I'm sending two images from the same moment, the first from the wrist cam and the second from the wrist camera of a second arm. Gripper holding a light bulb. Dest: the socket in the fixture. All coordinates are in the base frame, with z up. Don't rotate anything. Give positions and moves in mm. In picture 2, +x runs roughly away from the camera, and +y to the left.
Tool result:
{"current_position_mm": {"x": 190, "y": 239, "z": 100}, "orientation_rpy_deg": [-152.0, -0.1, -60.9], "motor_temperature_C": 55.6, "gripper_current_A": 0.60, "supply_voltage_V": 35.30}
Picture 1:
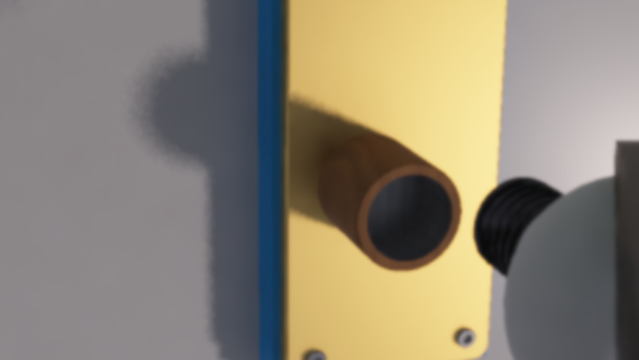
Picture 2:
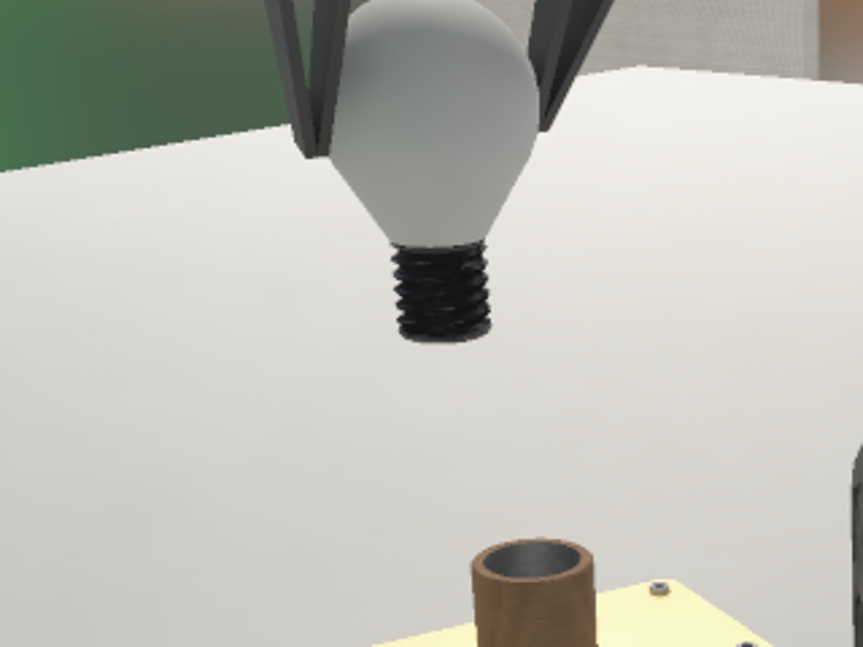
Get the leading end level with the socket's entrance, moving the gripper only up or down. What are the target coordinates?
{"x": 190, "y": 239, "z": 62}
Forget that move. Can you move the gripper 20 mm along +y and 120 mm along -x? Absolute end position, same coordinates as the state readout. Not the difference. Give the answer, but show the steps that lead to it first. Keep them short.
Now at {"x": 190, "y": 239, "z": 100}
Move by {"x": -120, "y": 20, "z": 0}
x: 190 - 120 = 70
y: 239 + 20 = 259
z: 100 + 0 = 100
So: {"x": 70, "y": 259, "z": 100}
